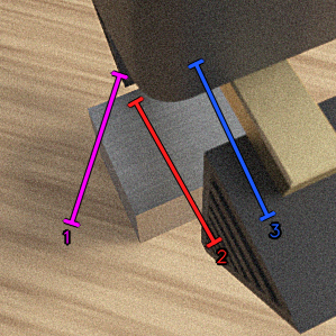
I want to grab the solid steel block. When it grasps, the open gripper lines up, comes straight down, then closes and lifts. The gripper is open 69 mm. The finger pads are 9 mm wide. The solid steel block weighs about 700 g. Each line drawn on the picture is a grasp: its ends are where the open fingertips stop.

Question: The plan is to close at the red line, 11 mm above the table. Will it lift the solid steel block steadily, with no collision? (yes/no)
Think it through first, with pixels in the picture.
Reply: Open fingertips: (135, 102) and (214, 242)
Way in: clear.
The fingers overlap it by 34 mm from their tips.
Width at the pads: 42 mm
Once gripped, the pads press on it head-on.
Weight: about 700 g
Center of mass: (171, 158), 1 mm horizontally from the middle of where it's gripped
The pads can hold that.
Answer: yes
